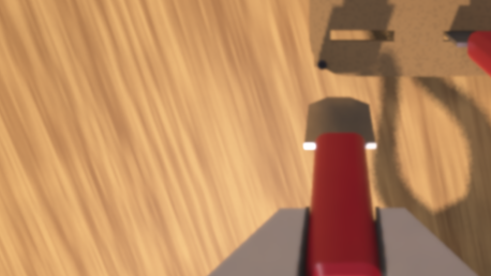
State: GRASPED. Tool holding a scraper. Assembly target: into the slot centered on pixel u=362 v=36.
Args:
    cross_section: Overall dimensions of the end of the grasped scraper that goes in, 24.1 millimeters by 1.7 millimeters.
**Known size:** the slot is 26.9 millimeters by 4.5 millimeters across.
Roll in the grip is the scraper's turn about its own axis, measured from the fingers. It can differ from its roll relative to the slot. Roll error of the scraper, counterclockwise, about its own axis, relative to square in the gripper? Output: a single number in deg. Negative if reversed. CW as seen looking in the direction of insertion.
-0.1
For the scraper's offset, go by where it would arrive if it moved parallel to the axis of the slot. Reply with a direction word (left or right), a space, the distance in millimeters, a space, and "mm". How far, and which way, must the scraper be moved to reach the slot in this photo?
right 15.1 mm
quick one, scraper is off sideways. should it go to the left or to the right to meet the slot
to the right
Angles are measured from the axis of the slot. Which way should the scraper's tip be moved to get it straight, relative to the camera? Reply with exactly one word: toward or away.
away
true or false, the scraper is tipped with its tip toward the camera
true
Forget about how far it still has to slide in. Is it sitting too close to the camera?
No
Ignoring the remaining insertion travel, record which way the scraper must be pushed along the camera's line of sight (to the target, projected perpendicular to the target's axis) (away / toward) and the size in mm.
Toward, 21.2 mm
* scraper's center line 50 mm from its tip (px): (340,163)
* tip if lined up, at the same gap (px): (364,41)
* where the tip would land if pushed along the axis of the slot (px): (337,89)
